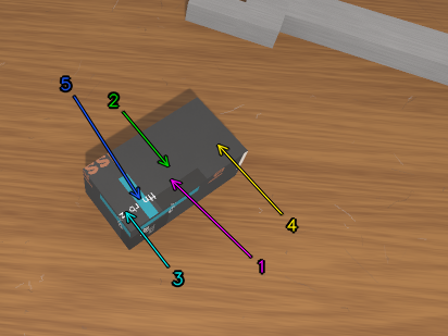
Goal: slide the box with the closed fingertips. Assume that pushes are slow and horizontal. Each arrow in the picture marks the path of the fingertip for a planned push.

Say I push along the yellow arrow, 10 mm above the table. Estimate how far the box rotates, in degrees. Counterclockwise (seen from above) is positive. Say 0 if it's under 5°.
28
